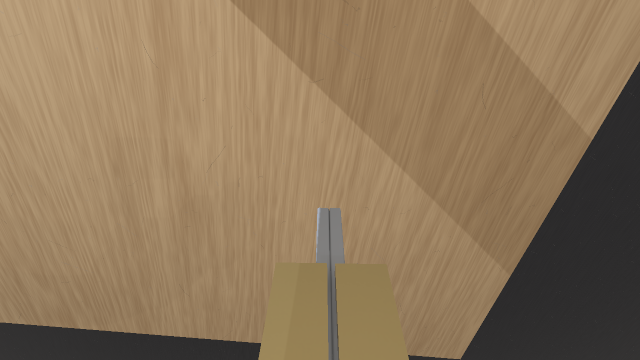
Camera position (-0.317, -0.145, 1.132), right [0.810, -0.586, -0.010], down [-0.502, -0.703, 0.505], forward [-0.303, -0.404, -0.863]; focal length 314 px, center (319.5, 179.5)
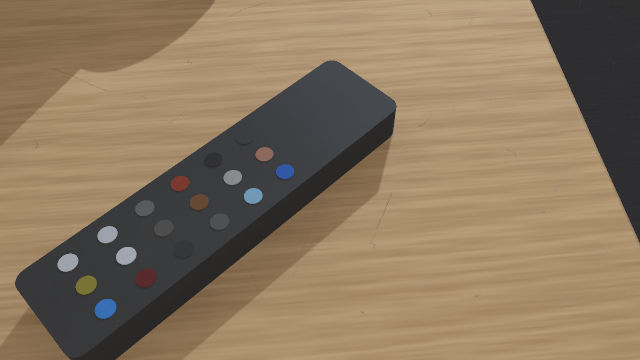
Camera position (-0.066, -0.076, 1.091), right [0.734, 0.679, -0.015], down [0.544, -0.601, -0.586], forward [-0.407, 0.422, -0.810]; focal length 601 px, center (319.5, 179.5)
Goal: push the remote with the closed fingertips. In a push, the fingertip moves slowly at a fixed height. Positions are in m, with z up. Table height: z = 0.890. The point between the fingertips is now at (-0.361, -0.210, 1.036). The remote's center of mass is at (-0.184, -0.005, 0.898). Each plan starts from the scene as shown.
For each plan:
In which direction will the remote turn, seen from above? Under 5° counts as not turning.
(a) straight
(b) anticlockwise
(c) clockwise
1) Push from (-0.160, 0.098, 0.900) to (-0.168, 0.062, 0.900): a
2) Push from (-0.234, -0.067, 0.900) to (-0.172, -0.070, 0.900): b
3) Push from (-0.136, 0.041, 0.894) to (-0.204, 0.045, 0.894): b
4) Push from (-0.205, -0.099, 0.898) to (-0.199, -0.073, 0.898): a
